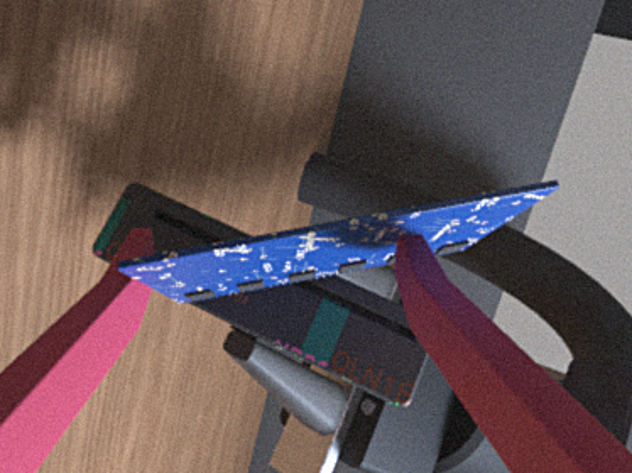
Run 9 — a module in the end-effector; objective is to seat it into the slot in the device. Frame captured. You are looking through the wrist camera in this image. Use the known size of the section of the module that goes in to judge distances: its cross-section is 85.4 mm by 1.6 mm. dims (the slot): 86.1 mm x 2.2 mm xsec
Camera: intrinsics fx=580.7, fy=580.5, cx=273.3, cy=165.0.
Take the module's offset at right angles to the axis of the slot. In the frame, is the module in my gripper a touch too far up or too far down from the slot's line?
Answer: down
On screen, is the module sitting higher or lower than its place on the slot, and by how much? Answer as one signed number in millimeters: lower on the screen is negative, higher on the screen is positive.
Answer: -0.9 mm
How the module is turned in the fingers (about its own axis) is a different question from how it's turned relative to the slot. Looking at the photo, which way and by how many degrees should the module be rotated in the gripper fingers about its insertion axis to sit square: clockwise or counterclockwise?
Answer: clockwise, 10°
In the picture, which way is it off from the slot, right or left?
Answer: right
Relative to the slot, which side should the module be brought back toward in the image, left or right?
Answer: Left
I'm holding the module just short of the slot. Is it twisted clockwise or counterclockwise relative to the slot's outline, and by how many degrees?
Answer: Counterclockwise, 36 degrees.
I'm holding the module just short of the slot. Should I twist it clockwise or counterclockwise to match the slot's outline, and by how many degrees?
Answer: Clockwise, 36 degrees.
